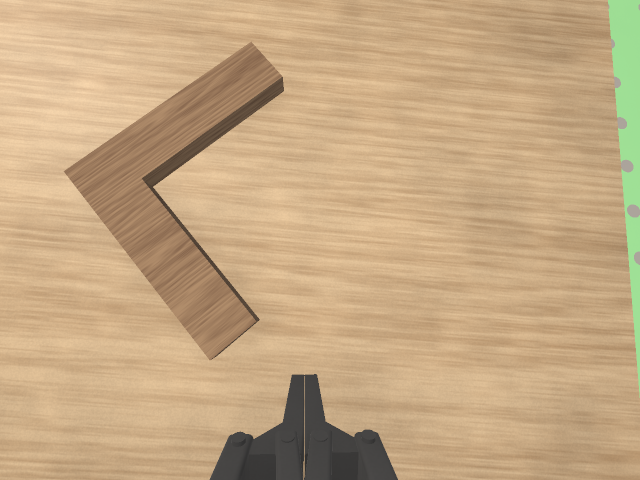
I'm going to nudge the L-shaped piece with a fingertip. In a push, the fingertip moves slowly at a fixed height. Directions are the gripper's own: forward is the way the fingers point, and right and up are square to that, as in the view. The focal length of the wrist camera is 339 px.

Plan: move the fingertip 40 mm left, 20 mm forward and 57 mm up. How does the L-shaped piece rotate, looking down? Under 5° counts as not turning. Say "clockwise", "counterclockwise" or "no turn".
no turn
